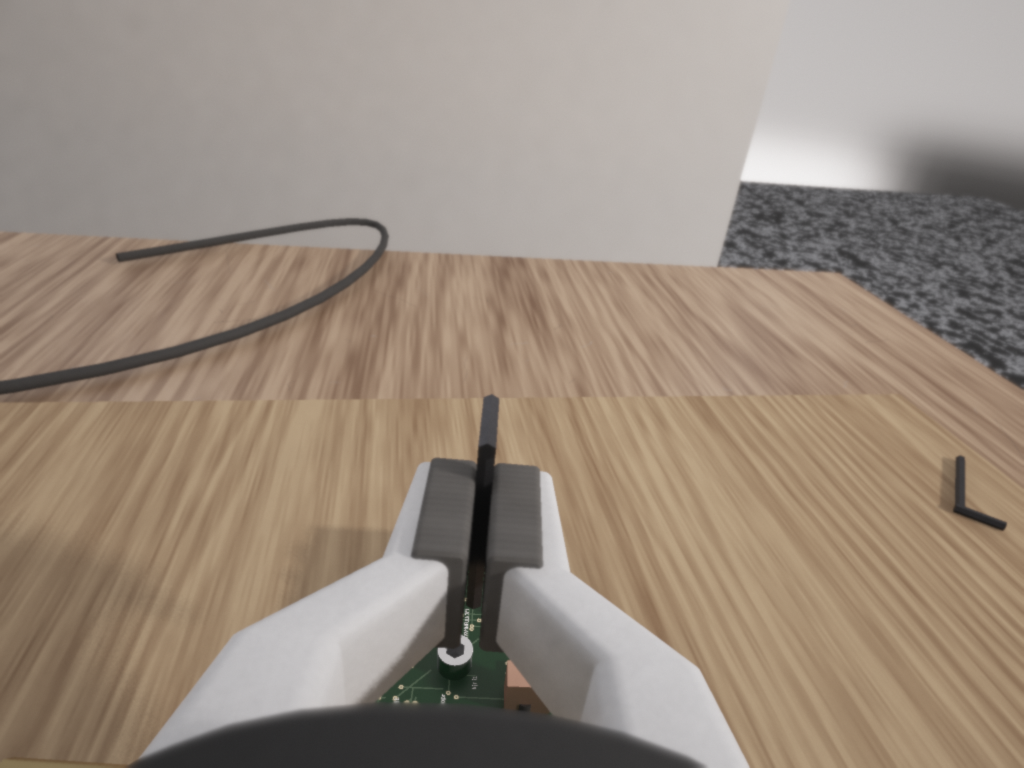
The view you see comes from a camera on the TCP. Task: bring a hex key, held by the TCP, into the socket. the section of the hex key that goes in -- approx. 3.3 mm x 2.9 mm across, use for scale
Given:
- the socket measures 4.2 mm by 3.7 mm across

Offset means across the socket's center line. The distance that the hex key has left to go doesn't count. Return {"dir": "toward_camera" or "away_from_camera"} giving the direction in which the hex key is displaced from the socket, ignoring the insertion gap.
{"dir": "toward_camera"}
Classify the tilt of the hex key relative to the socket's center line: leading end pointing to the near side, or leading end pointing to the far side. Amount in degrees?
0°
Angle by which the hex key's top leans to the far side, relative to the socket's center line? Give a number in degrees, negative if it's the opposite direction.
0
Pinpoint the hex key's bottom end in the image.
(473, 603)
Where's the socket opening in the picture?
(455, 649)
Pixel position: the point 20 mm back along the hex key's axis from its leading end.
(480, 525)
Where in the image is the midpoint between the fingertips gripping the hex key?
(482, 506)
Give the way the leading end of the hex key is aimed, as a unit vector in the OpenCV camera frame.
[-0.09, 0.86, 0.51]
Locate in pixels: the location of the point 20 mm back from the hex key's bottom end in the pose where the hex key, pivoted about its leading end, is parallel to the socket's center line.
(480, 525)
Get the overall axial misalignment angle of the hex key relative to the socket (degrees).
0
